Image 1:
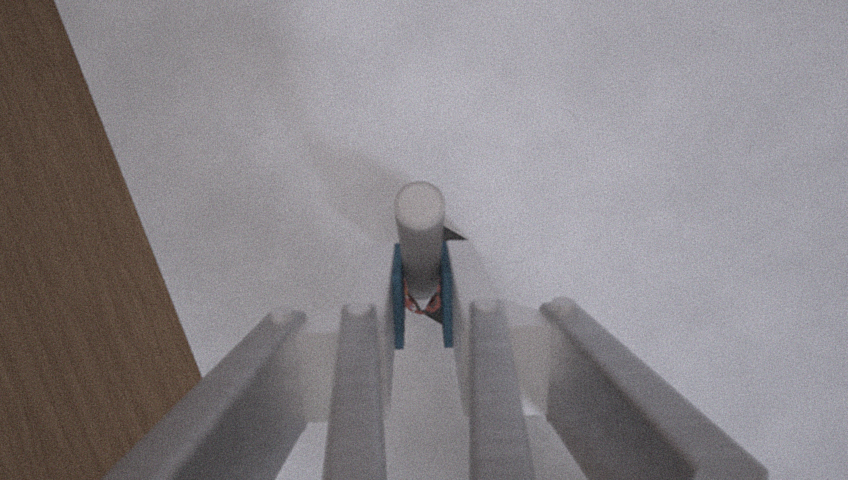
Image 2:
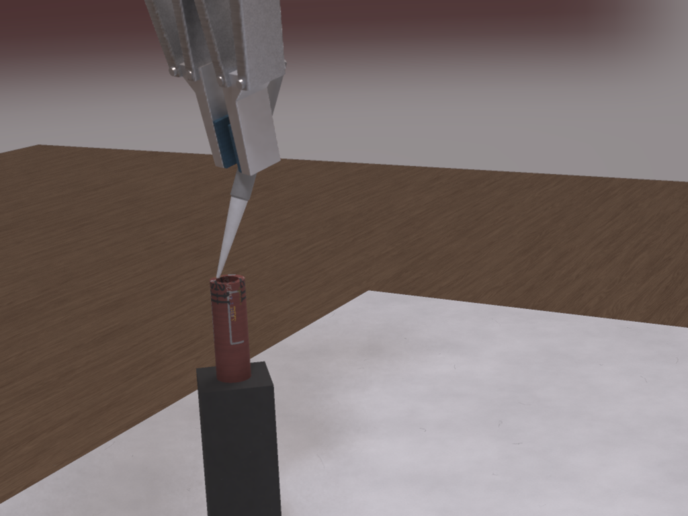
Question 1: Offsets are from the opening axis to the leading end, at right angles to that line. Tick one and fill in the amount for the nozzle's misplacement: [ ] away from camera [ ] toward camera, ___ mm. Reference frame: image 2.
Toward camera, 3.7 mm

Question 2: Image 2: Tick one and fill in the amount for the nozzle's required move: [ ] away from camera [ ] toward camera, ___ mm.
Away from camera, 3.7 mm

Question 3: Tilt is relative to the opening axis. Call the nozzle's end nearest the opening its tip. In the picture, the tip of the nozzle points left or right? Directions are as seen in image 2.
left

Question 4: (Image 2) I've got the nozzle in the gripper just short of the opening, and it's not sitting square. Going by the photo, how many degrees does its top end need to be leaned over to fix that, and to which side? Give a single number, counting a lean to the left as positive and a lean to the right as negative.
19°

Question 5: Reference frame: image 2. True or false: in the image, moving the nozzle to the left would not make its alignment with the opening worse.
False

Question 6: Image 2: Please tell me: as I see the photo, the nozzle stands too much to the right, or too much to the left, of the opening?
Too much to the left

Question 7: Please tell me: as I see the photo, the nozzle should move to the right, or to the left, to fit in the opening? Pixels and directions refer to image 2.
To the right

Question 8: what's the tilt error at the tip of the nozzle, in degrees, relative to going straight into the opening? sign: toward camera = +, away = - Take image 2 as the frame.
+10°
